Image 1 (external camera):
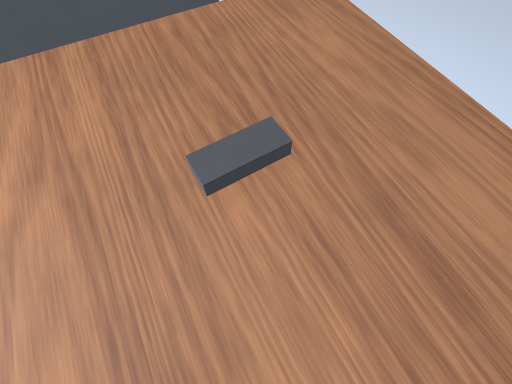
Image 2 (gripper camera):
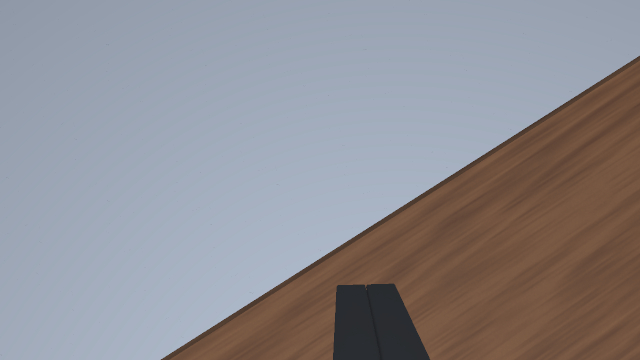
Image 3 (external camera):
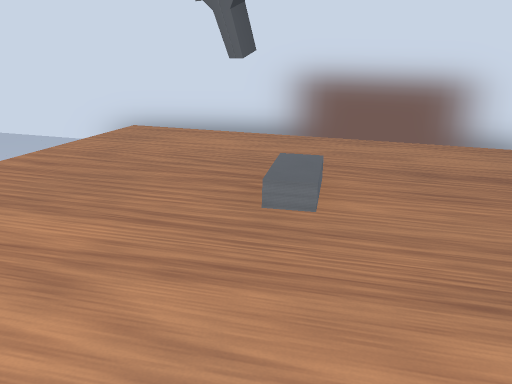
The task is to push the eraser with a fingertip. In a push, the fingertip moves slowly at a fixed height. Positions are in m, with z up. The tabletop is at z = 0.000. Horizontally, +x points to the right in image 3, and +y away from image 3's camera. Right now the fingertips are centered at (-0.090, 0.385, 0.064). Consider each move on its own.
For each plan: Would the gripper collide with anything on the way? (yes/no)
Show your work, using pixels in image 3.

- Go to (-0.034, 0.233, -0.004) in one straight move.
Path of the gripper's tip: (242, 54) to (340, 193)
Height above the table: 0.064 m to -0.004 m
After 0.140 m, a finger hits the eraser at (314, 155).
Answer: yes

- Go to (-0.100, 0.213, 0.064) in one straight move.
Path of the gripper's tip: (242, 54) to (208, 52)
Height above the table: 0.064 m to 0.064 m
Nothing is in the way.
Answer: no

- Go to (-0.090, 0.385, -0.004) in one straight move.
Path of the gripper's tip: (242, 54) to (241, 140)
Height above the table: 0.064 m to -0.004 m
After 0.062 m, a finger hits the table at (234, 137).
Answer: yes

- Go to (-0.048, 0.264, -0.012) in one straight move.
Path of the gripper's tip: (242, 54) to (307, 192)
Height above the table: 0.064 m to -0.012 m
After 0.119 m, a finger hits the table at (282, 164).
Answer: yes
